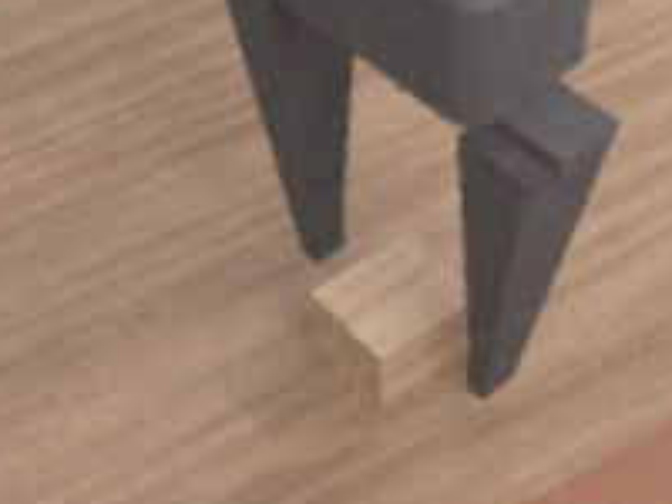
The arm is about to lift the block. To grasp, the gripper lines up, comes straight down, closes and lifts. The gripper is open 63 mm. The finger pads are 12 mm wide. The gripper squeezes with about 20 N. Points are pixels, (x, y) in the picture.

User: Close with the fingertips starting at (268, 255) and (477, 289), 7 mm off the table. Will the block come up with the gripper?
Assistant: No.
